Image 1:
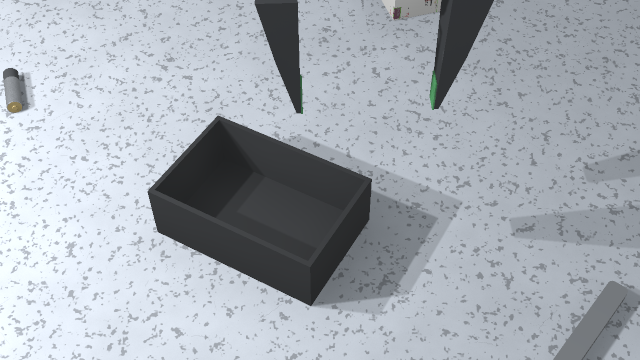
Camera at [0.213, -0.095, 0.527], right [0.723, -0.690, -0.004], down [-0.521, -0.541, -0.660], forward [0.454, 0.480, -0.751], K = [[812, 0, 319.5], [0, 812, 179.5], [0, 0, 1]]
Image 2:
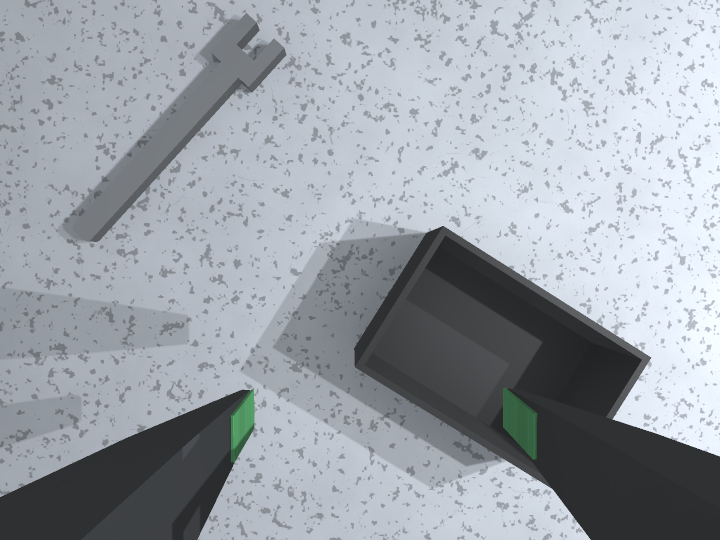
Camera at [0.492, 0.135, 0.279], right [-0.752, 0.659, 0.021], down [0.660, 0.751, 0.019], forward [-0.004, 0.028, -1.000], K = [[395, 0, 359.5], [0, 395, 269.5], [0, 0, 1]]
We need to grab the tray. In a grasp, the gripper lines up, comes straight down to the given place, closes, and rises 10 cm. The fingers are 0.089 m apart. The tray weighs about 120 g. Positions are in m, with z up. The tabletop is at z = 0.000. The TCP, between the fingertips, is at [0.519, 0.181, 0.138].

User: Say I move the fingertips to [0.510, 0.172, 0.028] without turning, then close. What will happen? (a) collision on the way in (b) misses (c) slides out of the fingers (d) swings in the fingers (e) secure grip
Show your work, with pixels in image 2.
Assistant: Open fingertips: [297, 324] and [437, 324]
Their height above the table: 0.028 m
Way in: clear.
The fingers overlap it by 0.023 m from their tips.
Width at the pads: 0.013 m
Once gripped, the pads press on it head-on.
Weight: about 120 g
Center of mass: [485, 350], 0.074 m horizontally from the middle of where it's gripped
The pads can hold that.
Answer: e
